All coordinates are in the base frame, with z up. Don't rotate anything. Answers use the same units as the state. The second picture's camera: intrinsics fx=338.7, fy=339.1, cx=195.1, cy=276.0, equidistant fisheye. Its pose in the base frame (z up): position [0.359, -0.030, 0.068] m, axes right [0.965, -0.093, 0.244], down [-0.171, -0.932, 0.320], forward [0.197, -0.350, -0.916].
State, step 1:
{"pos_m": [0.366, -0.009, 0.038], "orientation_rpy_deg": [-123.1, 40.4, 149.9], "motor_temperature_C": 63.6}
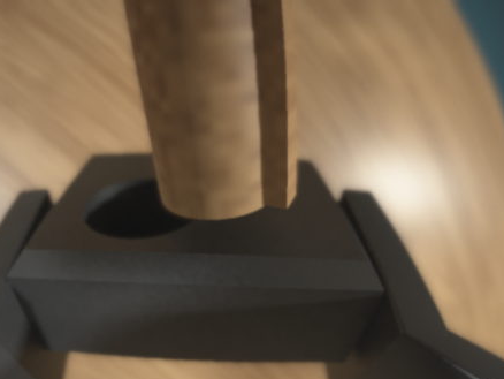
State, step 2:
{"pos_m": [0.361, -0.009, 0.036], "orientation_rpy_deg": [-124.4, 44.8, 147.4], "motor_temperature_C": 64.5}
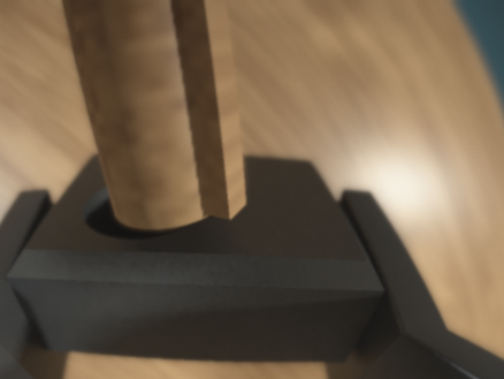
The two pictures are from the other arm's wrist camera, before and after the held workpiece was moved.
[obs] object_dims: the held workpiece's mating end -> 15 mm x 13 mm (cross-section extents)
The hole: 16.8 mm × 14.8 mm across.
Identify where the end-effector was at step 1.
[0.366, -0.009, 0.038]

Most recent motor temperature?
64.5 C

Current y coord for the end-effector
-0.009 m
